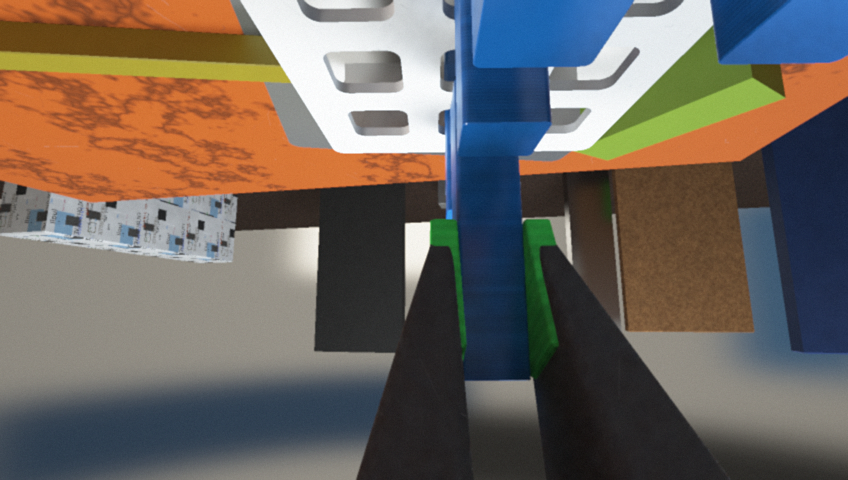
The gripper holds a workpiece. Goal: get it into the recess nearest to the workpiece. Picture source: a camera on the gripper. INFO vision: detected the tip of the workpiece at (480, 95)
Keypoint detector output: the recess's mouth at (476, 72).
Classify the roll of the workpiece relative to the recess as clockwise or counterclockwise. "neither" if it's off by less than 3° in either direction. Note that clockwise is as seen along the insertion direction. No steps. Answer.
neither
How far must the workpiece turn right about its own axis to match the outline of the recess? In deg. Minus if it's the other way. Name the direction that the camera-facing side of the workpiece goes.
-2
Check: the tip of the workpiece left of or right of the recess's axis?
right
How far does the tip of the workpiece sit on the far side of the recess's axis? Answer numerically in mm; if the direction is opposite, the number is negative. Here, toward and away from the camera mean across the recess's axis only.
-2.8
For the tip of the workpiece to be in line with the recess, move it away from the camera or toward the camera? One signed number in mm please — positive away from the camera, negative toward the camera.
2.8
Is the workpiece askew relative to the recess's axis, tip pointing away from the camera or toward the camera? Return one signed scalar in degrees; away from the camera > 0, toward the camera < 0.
2
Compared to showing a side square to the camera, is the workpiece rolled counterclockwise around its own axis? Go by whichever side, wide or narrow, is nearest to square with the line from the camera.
no
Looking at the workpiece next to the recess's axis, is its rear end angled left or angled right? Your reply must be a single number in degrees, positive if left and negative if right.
0
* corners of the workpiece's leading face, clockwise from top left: (454, 78), (515, 78), (503, 110), (449, 110)
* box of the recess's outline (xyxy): [439, 48, 522, 92]
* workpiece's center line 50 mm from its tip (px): (487, 299)
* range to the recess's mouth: 11.2 cm
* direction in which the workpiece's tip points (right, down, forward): [0.00, -0.98, 0.19]
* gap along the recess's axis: 8.0 mm
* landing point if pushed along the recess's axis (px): (479, 65)
